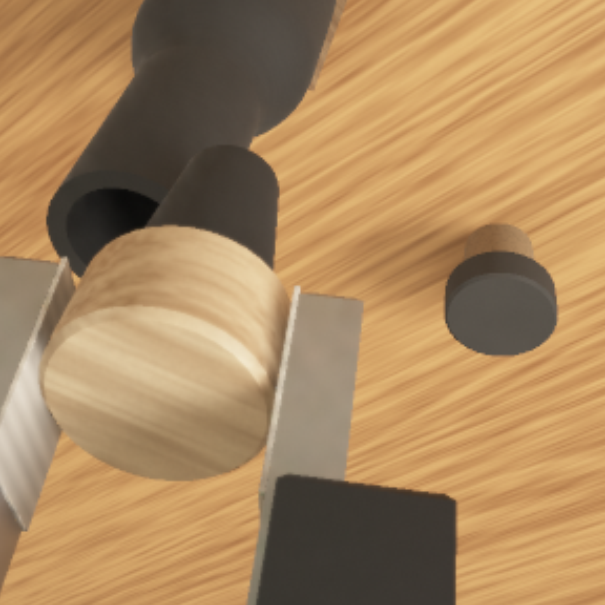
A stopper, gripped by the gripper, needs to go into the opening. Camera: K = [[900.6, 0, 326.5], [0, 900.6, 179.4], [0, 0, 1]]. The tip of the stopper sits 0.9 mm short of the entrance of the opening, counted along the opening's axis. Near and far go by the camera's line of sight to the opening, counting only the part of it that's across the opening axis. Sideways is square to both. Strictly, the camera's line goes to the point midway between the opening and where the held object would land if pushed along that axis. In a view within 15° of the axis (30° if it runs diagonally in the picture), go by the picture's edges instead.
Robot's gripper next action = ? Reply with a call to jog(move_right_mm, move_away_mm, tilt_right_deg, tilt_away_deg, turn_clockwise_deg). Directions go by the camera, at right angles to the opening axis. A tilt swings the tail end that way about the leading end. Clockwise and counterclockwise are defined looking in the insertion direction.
jog(-11.7, 19.6, -1, 2, 0)
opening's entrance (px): (125, 238)
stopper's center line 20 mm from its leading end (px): (203, 266)
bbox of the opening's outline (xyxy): [66, 187, 185, 285]
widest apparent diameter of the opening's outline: 124 px
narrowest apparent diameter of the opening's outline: 91 px
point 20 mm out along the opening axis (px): (82, 320)
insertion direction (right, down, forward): [0.14, -0.56, 0.82]
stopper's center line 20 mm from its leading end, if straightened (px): (198, 269)
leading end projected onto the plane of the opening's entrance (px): (232, 183)
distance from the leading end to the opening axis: 22.9 mm
